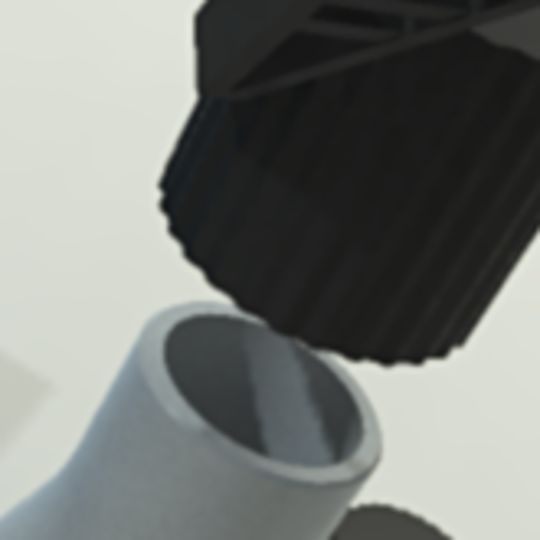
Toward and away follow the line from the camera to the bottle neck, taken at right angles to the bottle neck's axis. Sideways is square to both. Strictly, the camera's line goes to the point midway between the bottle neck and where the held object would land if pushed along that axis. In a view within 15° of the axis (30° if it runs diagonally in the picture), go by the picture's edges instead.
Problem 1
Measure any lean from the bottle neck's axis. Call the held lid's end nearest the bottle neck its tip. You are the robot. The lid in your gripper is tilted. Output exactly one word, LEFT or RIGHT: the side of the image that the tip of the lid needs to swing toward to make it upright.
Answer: LEFT
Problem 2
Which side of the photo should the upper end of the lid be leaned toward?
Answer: The right.
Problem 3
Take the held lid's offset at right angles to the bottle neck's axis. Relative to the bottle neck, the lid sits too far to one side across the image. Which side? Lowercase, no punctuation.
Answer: left
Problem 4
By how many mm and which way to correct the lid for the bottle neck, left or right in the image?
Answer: 2.1 mm right
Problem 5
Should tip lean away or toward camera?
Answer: toward
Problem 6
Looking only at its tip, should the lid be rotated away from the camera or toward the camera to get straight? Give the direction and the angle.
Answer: Toward the camera, 2.8°
